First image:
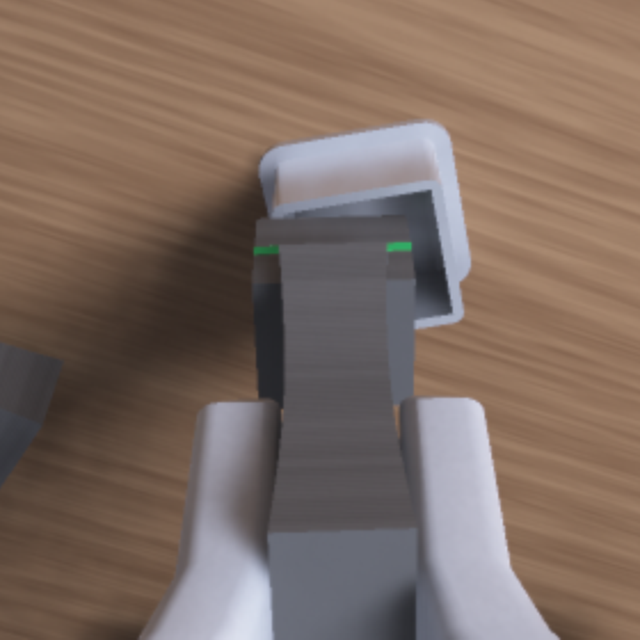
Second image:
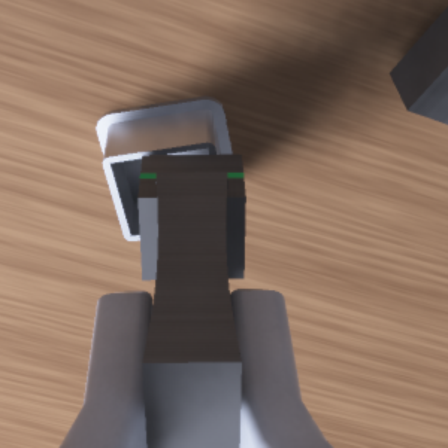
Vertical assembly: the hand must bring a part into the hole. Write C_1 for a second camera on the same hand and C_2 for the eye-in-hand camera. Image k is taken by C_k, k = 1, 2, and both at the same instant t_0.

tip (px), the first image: (332, 274)
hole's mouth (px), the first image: (369, 264)
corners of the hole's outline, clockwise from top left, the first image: (282, 213), (431, 189), (453, 313), (310, 336)
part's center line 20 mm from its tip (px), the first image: (337, 407)
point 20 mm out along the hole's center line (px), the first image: (377, 387)
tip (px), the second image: (192, 192)
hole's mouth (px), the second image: (168, 193)
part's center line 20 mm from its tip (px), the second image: (192, 279)
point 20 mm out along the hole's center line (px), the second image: (166, 285)
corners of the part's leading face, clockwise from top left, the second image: (145, 155), (238, 154), (237, 228), (148, 228)
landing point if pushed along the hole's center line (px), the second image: (192, 189)
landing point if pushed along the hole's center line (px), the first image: (332, 271)
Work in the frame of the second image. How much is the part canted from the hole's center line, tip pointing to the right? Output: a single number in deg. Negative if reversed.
1
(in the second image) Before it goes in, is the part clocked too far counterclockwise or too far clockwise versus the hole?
clockwise
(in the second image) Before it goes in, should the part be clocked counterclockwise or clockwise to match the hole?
counterclockwise
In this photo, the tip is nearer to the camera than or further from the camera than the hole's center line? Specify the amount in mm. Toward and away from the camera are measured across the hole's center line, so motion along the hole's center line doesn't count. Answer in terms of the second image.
nearer, 1 mm
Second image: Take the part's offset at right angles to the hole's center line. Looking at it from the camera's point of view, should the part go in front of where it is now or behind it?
behind
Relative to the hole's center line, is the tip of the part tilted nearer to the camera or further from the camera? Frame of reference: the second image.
further
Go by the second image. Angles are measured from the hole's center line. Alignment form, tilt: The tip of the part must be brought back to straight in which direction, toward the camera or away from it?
The tip must be brought back 3° toward the camera.
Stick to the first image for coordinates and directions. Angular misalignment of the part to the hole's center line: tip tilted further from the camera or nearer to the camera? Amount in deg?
nearer, 3 degrees
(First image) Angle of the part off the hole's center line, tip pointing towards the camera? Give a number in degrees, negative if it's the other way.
3
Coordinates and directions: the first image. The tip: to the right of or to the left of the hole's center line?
left
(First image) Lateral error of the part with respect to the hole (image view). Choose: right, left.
Left
